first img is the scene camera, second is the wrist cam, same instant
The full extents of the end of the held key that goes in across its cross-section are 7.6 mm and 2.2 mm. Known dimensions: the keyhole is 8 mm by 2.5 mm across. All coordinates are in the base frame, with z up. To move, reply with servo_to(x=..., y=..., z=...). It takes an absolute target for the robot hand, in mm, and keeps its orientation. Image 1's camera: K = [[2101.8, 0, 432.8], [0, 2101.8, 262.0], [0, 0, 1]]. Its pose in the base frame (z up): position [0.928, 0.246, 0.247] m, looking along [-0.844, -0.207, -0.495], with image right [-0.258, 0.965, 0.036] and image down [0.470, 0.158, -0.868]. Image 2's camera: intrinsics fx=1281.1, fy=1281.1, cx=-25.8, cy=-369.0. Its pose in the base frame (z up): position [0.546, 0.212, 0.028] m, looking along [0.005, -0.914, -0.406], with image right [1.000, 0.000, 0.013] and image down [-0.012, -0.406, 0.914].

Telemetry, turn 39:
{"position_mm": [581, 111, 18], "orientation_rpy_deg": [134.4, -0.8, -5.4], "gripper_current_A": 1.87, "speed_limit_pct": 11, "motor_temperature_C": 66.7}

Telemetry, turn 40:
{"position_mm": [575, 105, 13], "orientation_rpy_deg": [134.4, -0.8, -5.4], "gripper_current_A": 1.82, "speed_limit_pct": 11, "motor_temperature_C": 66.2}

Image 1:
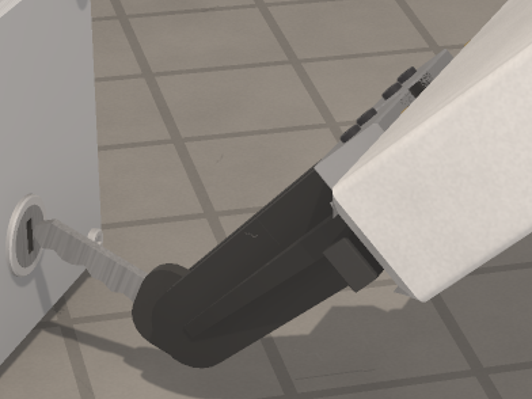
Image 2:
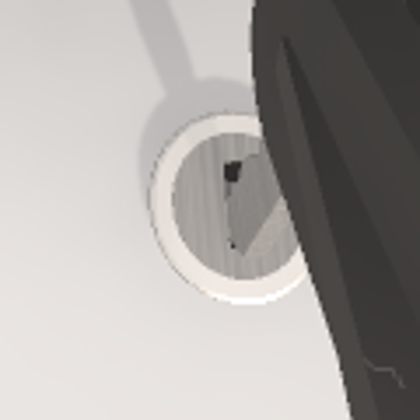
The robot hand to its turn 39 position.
servo_to(x=581, y=111, z=18)
